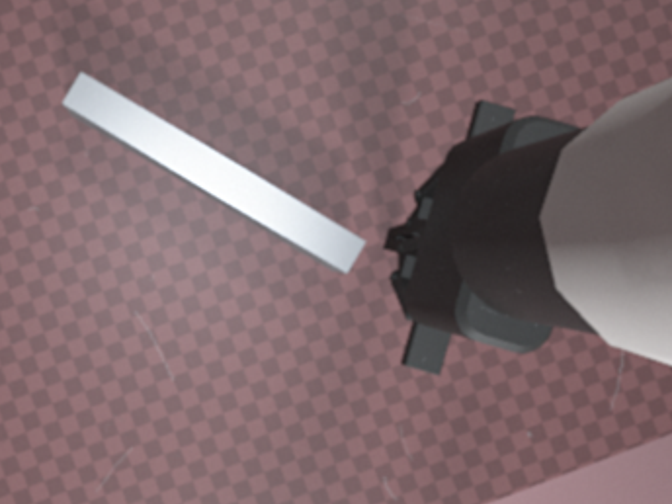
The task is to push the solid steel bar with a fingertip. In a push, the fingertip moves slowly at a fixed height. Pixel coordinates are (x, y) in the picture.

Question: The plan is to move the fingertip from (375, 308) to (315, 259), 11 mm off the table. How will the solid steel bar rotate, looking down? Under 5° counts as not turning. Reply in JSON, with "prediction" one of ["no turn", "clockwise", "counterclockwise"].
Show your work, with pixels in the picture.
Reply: In the picture, it goes mostly left.
The center of mass is at (212, 175).
The push's line passes through the center of mass.
Pushing left, through the center of mass, slides it with almost no turn.
Answer: {"prediction": "no turn"}
